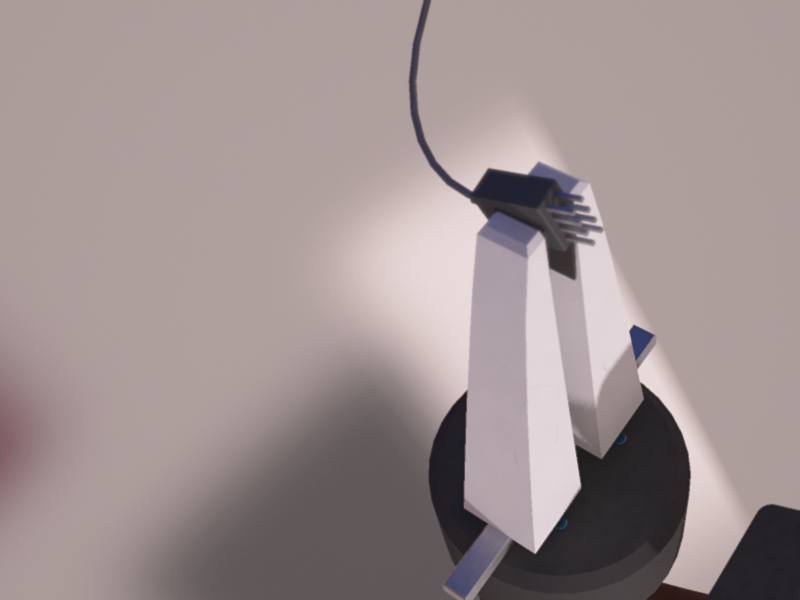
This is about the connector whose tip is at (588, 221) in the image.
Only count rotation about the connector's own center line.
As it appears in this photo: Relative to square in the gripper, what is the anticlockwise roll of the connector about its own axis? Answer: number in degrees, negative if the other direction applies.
9
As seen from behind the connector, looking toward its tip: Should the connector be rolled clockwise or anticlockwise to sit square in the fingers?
Anticlockwise
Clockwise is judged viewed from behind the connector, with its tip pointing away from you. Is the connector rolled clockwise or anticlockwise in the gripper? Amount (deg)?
Clockwise, 9°
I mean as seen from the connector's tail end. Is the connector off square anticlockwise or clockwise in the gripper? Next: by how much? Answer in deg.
Clockwise, 9°
